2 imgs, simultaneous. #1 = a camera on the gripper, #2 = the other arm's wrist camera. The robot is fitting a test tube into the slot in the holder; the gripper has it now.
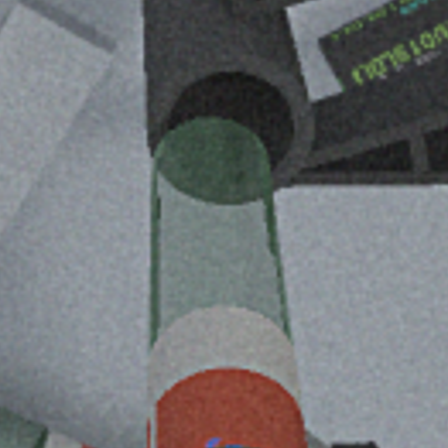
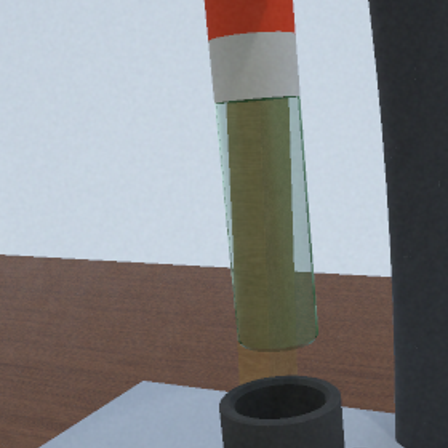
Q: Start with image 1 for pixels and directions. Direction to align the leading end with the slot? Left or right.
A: Right
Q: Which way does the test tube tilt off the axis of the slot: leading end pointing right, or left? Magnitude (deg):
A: Right, 1°
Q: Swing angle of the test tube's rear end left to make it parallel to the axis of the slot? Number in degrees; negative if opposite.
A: -1
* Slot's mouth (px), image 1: (231, 132)
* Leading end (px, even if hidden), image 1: (210, 167)
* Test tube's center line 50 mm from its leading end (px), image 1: (222, 370)
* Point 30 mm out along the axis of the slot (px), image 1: (245, 231)
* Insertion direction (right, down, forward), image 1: [-0.05, -0.38, 0.93]
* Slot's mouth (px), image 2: (279, 397)
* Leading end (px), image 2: (278, 340)
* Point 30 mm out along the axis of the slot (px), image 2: (266, 257)
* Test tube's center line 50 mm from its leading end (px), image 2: (257, 99)
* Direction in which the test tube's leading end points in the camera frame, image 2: [0.09, 0.98, 0.18]
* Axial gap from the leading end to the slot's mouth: 11.2 mm
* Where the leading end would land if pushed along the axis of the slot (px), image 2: (283, 390)
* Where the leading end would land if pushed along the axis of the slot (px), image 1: (206, 133)
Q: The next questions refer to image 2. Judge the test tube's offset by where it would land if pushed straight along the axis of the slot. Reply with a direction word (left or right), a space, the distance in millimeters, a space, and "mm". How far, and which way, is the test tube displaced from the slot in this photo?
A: right 0.8 mm
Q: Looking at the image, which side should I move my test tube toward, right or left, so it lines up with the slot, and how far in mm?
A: Left, 0.8 mm
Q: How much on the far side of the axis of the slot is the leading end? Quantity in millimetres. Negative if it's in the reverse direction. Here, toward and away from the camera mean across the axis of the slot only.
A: 3.6
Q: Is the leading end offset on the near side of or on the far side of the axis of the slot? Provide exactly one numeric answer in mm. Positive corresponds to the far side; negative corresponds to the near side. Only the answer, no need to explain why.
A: 3.6
